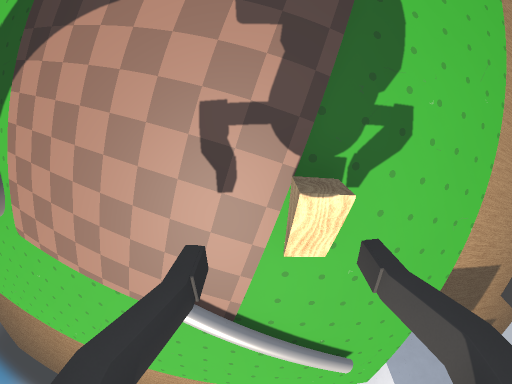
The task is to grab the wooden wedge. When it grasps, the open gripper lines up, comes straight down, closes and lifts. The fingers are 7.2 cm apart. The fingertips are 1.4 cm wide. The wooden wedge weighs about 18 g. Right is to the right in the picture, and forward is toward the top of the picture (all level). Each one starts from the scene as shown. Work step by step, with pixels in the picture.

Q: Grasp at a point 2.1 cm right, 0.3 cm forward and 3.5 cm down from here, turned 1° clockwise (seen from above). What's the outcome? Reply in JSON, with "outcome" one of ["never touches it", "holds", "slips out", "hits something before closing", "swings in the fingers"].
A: Open fingertips: [254, 217] and [369, 215]
Their height above the table: 1.5 cm
Way in: clear.
The fingers overlap it by 1.0 cm from their tips.
Width at the pads: 3.0 cm
Once gripped, the pads press on it head-on.
Weight: about 18 g
Center of mass: [315, 214], 0.1 cm horizontally from the middle of where it's gripped
The pads can hold that.
Answer: {"outcome": "holds"}

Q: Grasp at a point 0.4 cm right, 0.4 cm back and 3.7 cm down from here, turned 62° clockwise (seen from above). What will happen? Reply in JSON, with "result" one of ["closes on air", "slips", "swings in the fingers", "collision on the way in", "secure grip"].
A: Open fingertips: [255, 177] and [308, 267]
Their height above the table: 1.4 cm
Way in: clear.
The fingers overlap it by 0.8 cm from their tips.
They meet a corner or a slope.
That's too steep for friction to hold.
Answer: {"result": "slips"}

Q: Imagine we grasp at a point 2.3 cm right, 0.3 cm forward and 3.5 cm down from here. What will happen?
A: Open fingertips: [258, 220] and [373, 215]
Their height above the table: 1.6 cm
Way in: clear.
The fingers overlap it by 0.9 cm from their tips.
Width at the pads: 3.0 cm
Once gripped, the pads press on it head-on.
Weight: about 18 g
Center of mass: [315, 214], 0.1 cm horizontally from the middle of where it's gripped
The pads can hold that.
Answer: It's held firmly, and lifts cleanly.

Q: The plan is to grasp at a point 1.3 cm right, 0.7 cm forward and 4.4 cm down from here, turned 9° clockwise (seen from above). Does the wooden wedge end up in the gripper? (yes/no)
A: Open fingertips: [241, 199] and [352, 212]
Their height above the table: 0.7 cm
Way in: clear.
The fingers overlap it by 2.0 cm from their tips.
Width at the pads: 3.0 cm
Once gripped, the pads press on it head-on.
Weight: about 18 g
Center of mass: [315, 214], 0.3 cm horizontally from the middle of where it's gripped
The pads can hold that.
Answer: yes

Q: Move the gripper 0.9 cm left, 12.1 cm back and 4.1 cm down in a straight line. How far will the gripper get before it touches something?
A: Path of the gripper's tip: [285, 257] to [260, 338]
Height above the table: 5.1 cm to 1.0 cm
After 10.2 cm, a finger hits the solid steel rod at [210, 332].
Answer: About 10.2 cm

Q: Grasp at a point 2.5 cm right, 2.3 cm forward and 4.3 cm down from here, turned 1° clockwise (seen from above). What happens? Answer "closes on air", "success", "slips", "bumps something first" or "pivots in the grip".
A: Open fingertips: [260, 181] and [373, 182]
Their height above the table: 0.7 cm
Way in: clear.
The fingers overlap it by 2.3 cm from their tips.
Width at the pads: 3.0 cm
Once gripped, the pads press on it head-on.
Weight: about 18 g
Center of mass: [315, 214], 1.9 cm horizontally from the middle of where it's gripped
The pads can hold that.
Answer: success

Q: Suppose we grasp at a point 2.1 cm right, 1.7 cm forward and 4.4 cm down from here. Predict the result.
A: Open fingertips: [254, 191] and [367, 189]
Their height above the table: 0.7 cm
Way in: clear.
The fingers overlap it by 2.4 cm from their tips.
Width at the pads: 3.0 cm
Once gripped, the pads press on it head-on.
Weight: about 18 g
Center of mass: [315, 214], 1.7 cm horizontally from the middle of where it's gripped
The pads can hold that.
Answer: It's held firmly, and lifts cleanly.

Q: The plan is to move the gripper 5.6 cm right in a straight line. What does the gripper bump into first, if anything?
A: Path of the gripper's tip: [285, 257] to [392, 251]
Height above the table: 5.1 cm to 5.1 cm
Nothing is in the way.
Answer: Nothing
